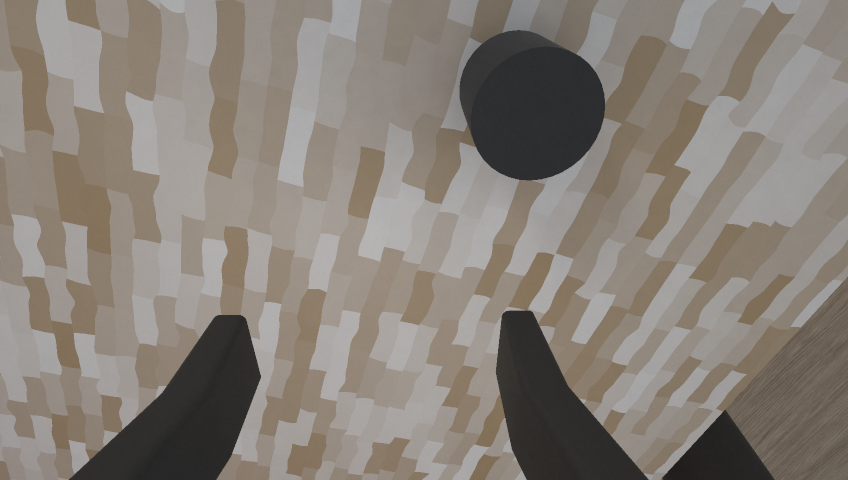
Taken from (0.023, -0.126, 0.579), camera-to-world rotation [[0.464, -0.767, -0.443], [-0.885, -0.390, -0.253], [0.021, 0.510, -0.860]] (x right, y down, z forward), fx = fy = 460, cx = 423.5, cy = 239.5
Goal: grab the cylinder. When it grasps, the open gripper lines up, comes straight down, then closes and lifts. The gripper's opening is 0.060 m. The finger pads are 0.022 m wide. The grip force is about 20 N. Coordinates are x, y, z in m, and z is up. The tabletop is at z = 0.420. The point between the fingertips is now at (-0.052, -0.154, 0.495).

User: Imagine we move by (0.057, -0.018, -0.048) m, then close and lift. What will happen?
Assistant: It's held firmly, and lifts cleanly.

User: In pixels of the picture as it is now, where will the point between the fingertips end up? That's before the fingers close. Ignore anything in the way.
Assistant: (527, 119)

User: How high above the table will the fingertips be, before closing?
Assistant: 0.027 m
